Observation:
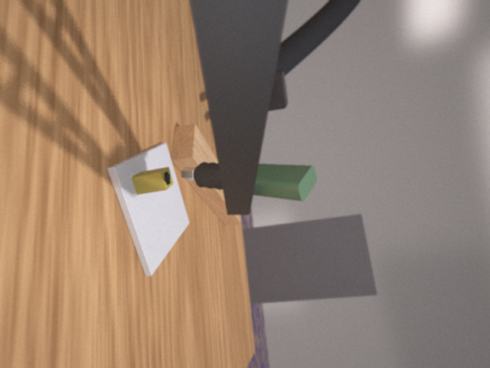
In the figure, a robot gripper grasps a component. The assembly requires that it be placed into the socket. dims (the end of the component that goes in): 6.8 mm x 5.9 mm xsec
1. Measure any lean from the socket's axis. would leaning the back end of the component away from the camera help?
yes

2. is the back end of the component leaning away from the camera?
no

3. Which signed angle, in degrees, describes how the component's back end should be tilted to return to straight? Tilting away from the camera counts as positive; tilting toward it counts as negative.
+29°

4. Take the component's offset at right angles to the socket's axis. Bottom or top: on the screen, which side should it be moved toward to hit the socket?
bottom

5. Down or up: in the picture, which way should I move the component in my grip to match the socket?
down

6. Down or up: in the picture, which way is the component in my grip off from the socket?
up

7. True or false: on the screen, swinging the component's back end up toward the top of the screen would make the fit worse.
False

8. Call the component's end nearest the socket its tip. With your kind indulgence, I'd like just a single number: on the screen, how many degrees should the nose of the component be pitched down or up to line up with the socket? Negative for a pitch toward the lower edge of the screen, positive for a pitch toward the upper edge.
-9°

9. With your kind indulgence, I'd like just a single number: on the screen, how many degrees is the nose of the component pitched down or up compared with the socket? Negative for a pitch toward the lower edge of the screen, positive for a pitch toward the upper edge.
+9°
